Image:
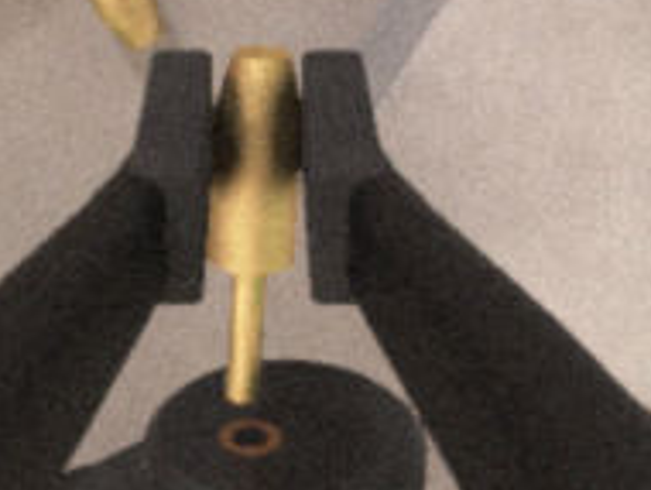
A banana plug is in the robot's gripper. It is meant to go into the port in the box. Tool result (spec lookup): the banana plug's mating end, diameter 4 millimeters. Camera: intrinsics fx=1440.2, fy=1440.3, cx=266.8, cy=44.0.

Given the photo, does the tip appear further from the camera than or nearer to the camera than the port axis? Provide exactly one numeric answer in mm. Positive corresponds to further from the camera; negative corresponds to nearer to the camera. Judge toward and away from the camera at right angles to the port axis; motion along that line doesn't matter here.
+1.7

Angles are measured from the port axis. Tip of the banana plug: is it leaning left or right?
Left.

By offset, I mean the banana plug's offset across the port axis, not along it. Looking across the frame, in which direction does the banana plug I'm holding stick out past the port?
To the left.

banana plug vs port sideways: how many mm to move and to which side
0.9 mm, right

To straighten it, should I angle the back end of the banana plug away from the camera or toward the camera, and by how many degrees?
Toward the camera, 4.0 degrees

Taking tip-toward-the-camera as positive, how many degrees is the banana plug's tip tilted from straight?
4.0 degrees

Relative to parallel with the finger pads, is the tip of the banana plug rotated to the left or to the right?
left

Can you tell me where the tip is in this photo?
(242, 399)

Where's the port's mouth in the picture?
(250, 437)

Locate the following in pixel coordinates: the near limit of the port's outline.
(250, 448)

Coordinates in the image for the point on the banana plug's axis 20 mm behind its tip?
(251, 241)

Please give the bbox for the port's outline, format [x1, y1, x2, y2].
[231, 427, 268, 448]

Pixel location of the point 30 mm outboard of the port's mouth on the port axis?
(252, 204)

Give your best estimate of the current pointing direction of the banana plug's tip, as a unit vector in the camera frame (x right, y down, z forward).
[-0.06, 0.97, 0.24]

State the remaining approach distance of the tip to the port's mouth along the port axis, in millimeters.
4.1 mm

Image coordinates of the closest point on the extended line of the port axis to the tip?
(250, 407)

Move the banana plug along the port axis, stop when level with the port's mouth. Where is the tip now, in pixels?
(242, 429)

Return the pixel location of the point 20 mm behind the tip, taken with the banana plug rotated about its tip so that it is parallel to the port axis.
(243, 245)

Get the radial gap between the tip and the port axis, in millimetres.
2.0
